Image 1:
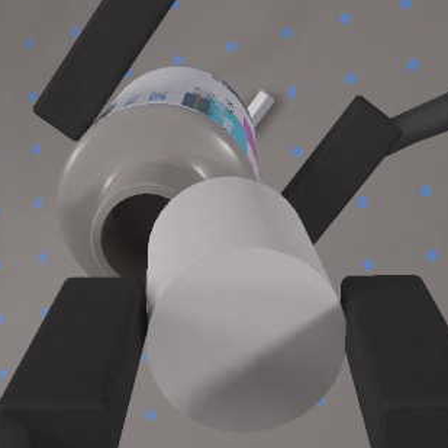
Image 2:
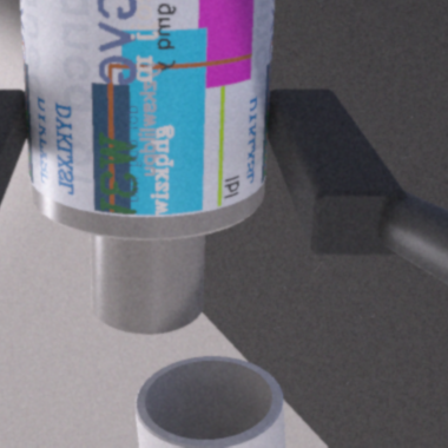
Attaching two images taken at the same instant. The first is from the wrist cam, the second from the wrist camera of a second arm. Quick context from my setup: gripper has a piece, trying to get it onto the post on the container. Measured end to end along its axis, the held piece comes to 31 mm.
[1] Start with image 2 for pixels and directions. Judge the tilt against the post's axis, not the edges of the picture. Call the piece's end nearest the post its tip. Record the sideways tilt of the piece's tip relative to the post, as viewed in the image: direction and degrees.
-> Left, 5°
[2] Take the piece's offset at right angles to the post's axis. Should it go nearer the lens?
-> No
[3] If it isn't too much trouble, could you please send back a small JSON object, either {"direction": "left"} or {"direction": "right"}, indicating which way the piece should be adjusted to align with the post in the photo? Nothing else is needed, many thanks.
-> {"direction": "left"}
